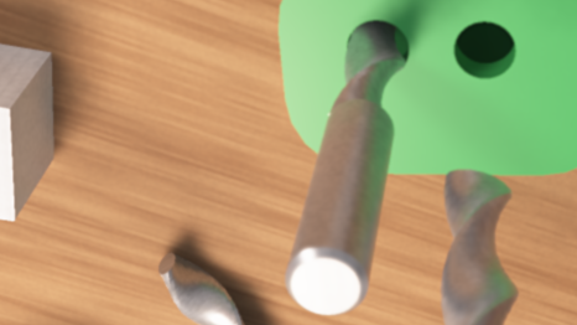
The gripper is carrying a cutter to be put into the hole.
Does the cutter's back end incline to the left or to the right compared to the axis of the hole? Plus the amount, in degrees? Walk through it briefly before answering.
Leading end at [478, 184]
20 mm back along its center line: [479, 281]
If it were straight, that would be at [473, 284]
The difference has a component of 6.2 px to the right
At about 9.74 px/mm, that's 6.2 / 9.74 = 0.6 mm
Its back end leans asin(0.6 / 20) = 2° that way, so its leading end points to the left
Final answer: 2° right
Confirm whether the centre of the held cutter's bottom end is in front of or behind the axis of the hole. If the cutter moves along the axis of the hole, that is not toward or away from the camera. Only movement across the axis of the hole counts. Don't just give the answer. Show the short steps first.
Leading end at [478, 184], hole at [484, 50]
Gap along the axis ≈ 25.8 mm
Pushed straight in, it lands at [482, 86]
Its miss has a component of 35.6 px away from the viewer
Scale that way ≈ 6.89 px/mm
Offset = 35.6 / 6.89 = 5.2 mm
Final answer: behind
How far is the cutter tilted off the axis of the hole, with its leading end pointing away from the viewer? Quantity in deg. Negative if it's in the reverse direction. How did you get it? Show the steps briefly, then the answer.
If it were straight, the cutter would be seen about 31° from end-on
It's seen about 30° from end-on
Its back end leans 31 - 30 = 1° toward the viewer, so its leading end points away from the viewer
Final answer: 1
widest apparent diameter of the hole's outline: 62 px
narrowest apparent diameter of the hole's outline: 57 px
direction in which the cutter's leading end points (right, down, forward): [-0.03, -0.54, 0.84]
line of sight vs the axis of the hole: 25°
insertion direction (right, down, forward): [0.00, -0.56, 0.83]
